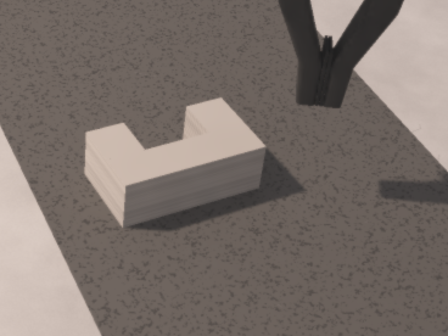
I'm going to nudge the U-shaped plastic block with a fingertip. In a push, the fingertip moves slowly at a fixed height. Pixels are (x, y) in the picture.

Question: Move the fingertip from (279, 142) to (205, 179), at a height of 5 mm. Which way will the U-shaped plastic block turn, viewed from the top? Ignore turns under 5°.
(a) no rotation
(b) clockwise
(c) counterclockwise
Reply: b
